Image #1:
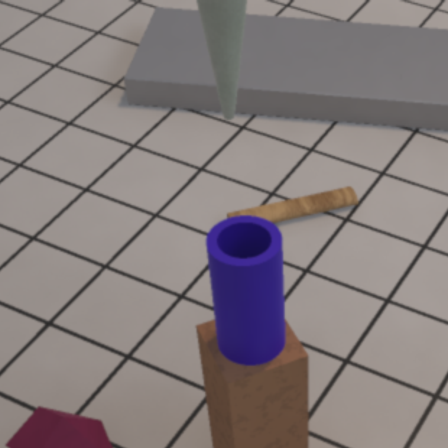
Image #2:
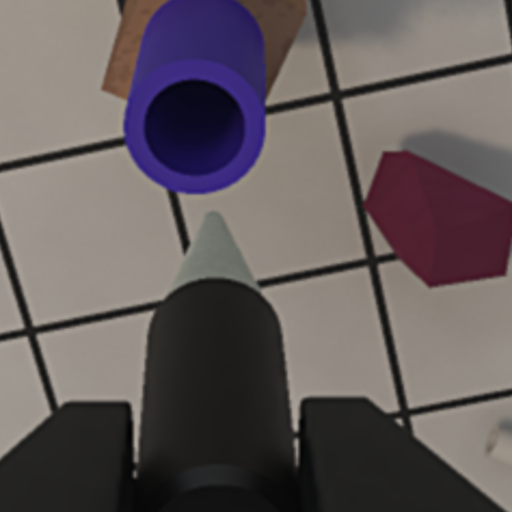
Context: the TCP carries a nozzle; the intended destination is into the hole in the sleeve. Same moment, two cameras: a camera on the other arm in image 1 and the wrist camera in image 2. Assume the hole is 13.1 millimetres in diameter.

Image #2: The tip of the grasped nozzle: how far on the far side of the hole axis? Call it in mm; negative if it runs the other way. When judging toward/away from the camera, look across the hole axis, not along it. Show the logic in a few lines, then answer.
Image #2: leading end at (213, 220), hole at (194, 128)
Image #1: leading end at (229, 116), hole at (244, 240)
Let g be the gap along the axis, d the offset away from image #2's camera, and s the offset to the right in image #2
s ≈ 3.1 mm
In image #2 it looks 9.7 mm out along the axis: 0.32 g + 0.95 d - 0.02 s = 9.7
In image #1 it looks 25.0 mm out along the axis: 0.76 g + 0.51 d - 0.4 s = 25.0
Solving: g = 35.7 mm, d = -1.7 mm
So: -1.7

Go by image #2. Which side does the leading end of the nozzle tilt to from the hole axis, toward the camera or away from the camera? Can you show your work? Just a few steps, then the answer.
Leading end at (213, 220)
50 mm back along its center line: (216, 420)
If it were straight, that would be at (197, 450)
The difference has a component of 31.1 px toward the camera
At about 10.84 px/mm, that's 31.1 / 10.84 = 2.9 mm
Its tail end leans asin(2.9 / 50) = 3° that way, so its leading end points away from the camera
So: away

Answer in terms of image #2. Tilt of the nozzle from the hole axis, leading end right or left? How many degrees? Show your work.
Leading end at (213, 220)
50 mm back along its center line: (216, 420)
If it were straight, that would be at (197, 450)
The difference has a component of 16.0 px right
At about 12.36 px/mm, that's 16.0 / 12.36 = 1.3 mm
Its tail end leans asin(1.3 / 50) = 1° that way, so its leading end points left
So: left, 1 deg

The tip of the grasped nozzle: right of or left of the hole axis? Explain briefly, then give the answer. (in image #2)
Leading end at (213, 220), hole at (194, 128)
Gap along the axis ≈ 35.7 mm
Pushed straight in, it lands at (220, 116)
Its miss has a component of 24.5 px right
Scale that way ≈ 7.83 px/mm
Offset = 24.5 / 7.83 = 3.1 mm
So: right
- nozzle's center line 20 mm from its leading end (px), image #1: (223, 25)
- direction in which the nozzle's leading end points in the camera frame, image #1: [-0.04, 0.56, 0.83]
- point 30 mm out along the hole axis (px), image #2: (185, 214)
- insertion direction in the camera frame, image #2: [0.00, -0.40, 0.92]
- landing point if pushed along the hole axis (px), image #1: (239, 249)
